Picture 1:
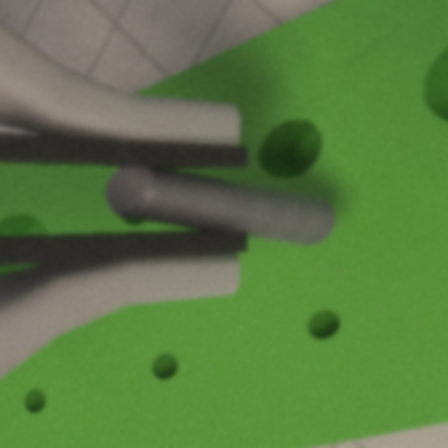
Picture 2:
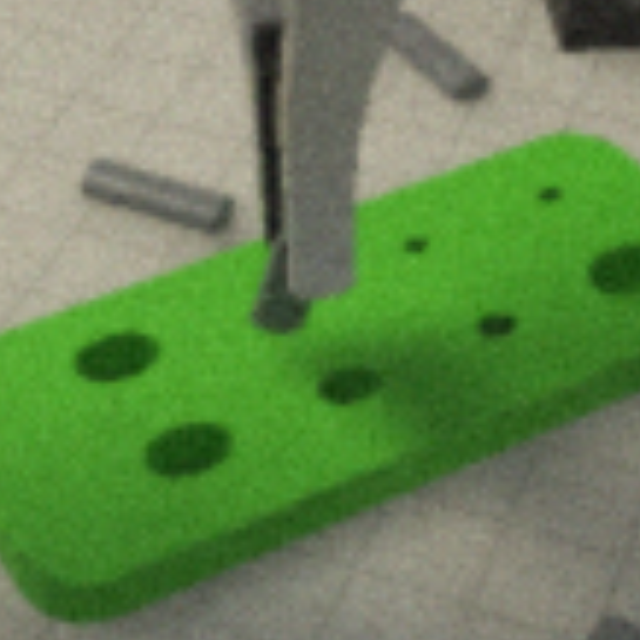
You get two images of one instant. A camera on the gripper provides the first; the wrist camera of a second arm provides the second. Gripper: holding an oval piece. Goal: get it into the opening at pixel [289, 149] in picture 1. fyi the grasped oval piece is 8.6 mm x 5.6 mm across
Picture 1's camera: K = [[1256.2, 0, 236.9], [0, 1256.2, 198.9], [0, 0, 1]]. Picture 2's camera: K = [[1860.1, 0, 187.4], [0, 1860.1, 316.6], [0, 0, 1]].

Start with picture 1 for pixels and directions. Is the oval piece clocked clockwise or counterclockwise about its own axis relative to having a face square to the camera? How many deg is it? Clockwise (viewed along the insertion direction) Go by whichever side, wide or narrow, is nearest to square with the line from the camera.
7° counterclockwise

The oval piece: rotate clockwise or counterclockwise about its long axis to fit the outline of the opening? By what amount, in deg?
15° counterclockwise

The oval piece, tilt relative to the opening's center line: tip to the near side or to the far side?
Near side

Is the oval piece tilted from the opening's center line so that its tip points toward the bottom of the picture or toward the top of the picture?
Down

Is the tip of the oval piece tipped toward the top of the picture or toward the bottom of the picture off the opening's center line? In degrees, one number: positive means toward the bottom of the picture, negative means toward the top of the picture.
5

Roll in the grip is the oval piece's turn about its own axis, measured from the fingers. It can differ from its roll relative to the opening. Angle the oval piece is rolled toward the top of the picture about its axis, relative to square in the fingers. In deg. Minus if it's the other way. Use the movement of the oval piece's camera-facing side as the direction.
1

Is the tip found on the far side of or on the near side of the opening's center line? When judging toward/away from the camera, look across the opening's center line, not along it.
Near side

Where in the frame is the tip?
(312, 221)

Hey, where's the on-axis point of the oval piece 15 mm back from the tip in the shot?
(206, 203)

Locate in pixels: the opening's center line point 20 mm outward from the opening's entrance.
(174, 136)

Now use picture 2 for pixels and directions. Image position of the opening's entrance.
(348, 384)

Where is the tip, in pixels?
(276, 322)

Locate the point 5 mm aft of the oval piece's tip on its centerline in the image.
(285, 298)

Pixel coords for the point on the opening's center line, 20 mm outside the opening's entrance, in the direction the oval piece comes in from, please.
(357, 280)

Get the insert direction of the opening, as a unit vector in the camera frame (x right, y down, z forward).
[0.00, 0.74, 0.67]

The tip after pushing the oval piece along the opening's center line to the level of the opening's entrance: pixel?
(275, 354)

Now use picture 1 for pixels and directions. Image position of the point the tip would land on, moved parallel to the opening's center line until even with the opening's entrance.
(345, 222)

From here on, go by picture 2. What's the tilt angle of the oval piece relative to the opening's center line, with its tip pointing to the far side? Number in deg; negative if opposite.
2

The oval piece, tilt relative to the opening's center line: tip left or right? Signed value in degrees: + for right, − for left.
-12

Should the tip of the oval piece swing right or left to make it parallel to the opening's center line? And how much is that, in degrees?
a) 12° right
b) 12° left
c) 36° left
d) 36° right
a
